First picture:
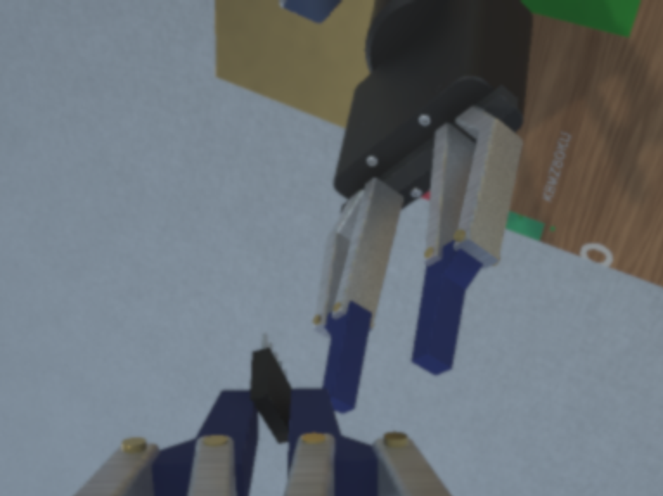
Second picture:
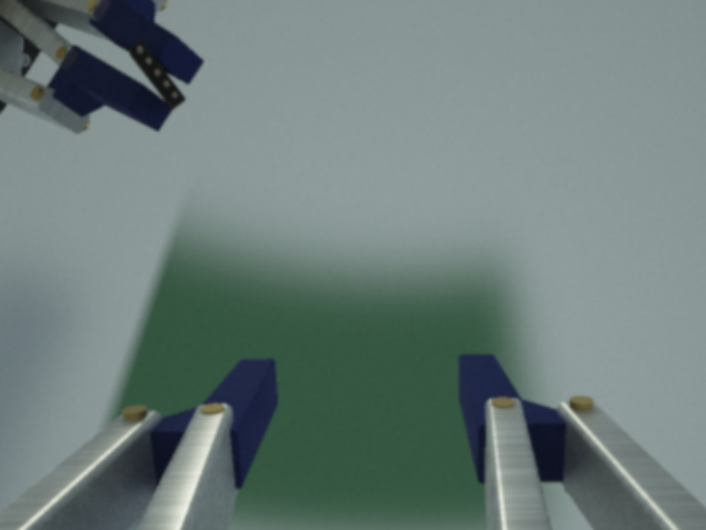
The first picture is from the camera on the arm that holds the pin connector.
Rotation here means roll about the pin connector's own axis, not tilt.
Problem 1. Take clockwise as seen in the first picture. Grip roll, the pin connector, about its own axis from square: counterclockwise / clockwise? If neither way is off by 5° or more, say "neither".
counterclockwise
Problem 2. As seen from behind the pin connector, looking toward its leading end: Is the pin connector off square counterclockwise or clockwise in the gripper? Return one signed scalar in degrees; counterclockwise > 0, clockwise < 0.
+18
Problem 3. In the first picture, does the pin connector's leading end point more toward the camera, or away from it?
away
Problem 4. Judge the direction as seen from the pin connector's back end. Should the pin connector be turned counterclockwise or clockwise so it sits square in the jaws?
clockwise
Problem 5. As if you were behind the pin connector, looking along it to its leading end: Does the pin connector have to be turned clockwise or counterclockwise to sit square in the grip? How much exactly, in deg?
18° clockwise
